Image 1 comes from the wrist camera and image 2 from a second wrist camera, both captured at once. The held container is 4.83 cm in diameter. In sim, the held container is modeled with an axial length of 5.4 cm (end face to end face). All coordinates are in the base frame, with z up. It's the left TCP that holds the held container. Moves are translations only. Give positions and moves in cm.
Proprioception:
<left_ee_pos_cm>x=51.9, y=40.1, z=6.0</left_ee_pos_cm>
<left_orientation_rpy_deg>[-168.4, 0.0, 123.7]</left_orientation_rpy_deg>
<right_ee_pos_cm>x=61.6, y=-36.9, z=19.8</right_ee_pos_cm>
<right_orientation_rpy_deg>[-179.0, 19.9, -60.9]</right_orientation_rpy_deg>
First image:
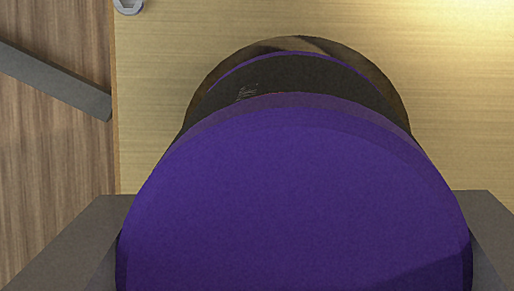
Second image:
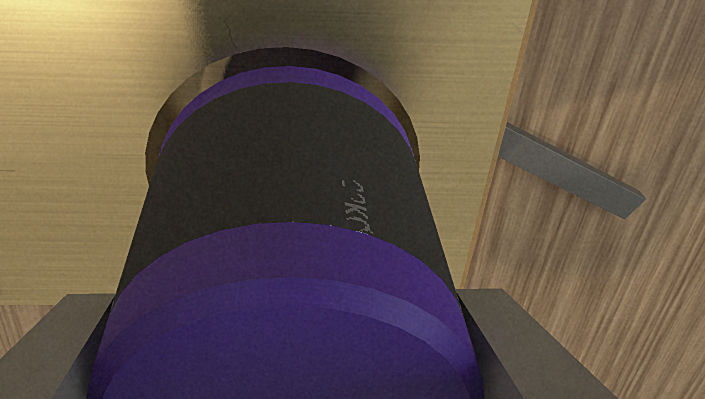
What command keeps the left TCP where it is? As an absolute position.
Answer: x=51.9, y=40.1, z=6.0
